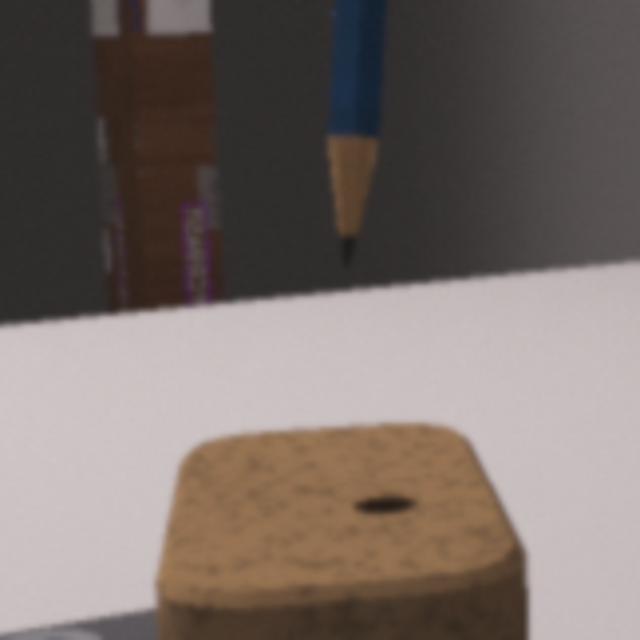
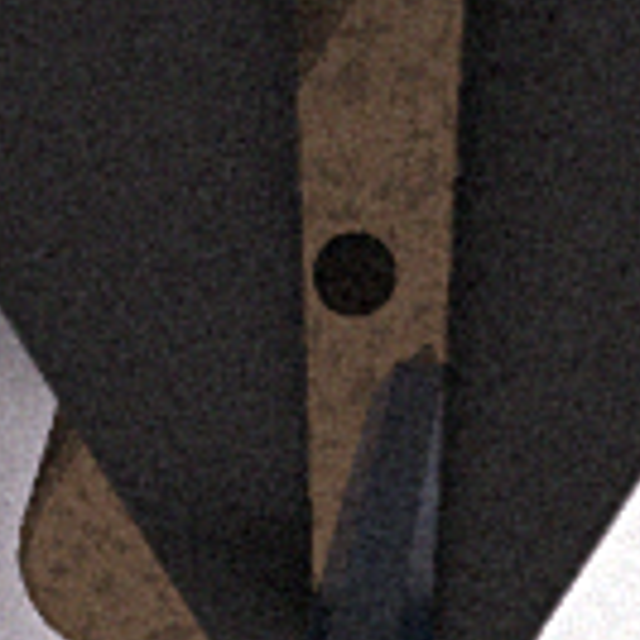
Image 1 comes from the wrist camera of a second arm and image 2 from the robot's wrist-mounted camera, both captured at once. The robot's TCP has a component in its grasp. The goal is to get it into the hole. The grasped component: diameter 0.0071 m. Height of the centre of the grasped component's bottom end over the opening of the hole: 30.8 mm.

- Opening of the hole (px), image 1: [385, 504]
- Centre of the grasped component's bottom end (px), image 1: [346, 267]
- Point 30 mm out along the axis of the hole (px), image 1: [376, 269]
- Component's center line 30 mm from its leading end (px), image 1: [359, 23]
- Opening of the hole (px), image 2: [354, 275]
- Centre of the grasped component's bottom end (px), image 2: [428, 348]
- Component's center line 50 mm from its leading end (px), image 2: [385, 556]
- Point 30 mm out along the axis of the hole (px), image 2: [372, 347]
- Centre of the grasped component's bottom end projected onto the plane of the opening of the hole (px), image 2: [402, 273]
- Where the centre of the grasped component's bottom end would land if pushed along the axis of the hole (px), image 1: [356, 512]
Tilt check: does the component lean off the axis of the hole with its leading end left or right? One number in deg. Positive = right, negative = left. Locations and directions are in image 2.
8
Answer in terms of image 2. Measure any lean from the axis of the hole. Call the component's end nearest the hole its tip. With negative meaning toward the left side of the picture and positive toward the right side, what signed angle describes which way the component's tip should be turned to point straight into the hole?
-8°
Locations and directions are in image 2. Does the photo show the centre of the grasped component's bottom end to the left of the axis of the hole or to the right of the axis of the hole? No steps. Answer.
Right
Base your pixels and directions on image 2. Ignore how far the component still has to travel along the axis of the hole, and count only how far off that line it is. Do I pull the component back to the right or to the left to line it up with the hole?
left
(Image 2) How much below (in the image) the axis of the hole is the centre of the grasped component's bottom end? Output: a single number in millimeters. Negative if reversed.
-0.1
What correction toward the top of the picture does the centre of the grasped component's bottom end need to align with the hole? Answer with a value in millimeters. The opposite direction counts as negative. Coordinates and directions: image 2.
-0.1
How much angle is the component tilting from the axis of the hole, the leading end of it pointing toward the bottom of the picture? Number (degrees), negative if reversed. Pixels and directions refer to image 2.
-1
